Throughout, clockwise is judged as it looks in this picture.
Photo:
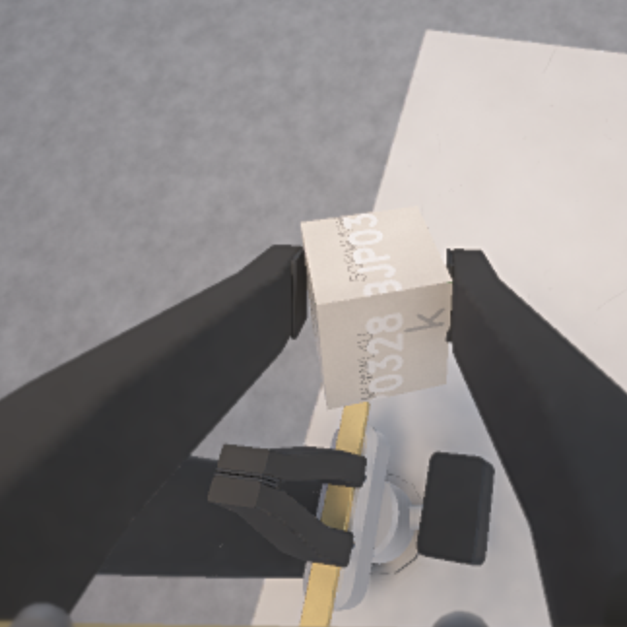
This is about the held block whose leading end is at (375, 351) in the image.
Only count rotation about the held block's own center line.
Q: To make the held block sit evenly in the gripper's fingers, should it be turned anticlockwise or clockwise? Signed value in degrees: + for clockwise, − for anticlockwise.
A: 16
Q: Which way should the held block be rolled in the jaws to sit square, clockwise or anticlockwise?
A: Clockwise
